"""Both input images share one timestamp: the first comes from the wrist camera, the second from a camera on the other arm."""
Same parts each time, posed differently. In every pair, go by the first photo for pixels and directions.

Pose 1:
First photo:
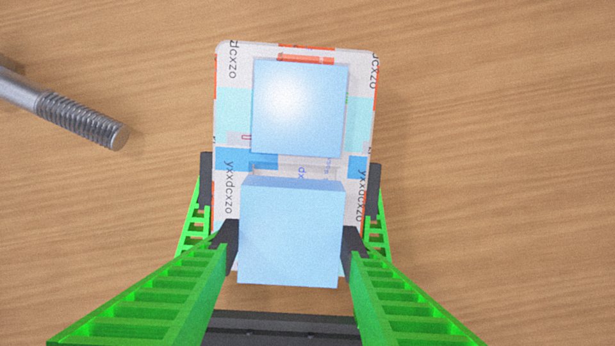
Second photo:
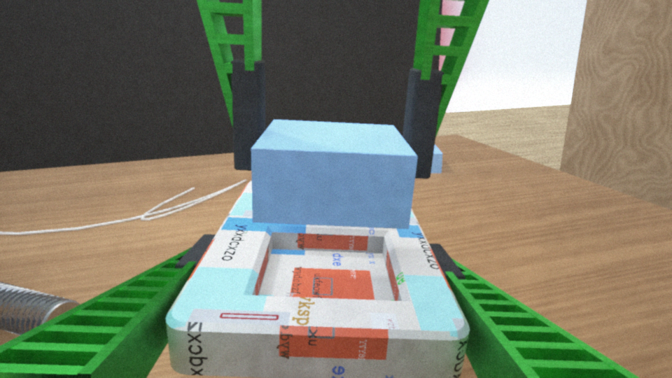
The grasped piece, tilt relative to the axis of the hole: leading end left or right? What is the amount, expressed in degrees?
0 deg
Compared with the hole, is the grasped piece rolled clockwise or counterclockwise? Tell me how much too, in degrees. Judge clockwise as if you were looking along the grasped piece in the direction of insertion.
0 deg
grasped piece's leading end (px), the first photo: (291, 221)
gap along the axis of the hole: 22.0 mm

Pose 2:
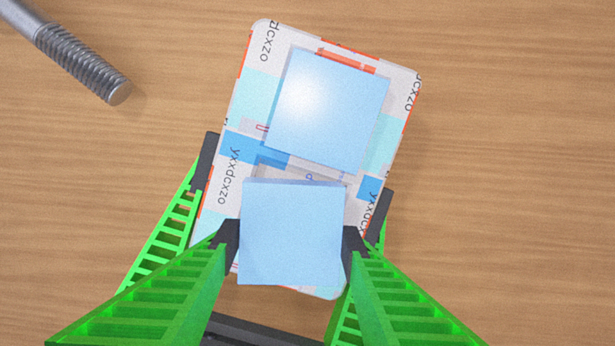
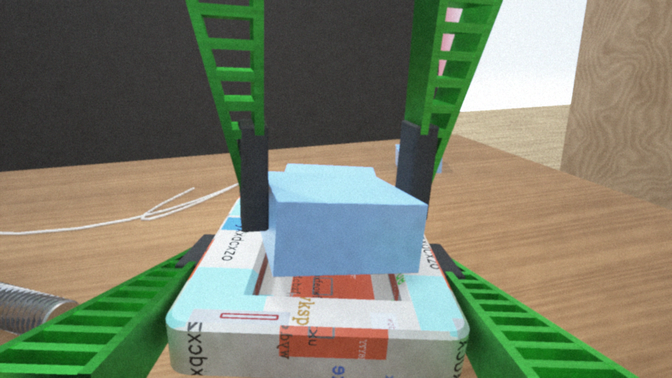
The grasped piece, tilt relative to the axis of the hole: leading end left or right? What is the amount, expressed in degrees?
4 deg left
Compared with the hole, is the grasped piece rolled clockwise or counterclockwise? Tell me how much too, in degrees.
14 deg counterclockwise
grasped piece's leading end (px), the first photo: (289, 224)
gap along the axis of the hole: 5.2 mm
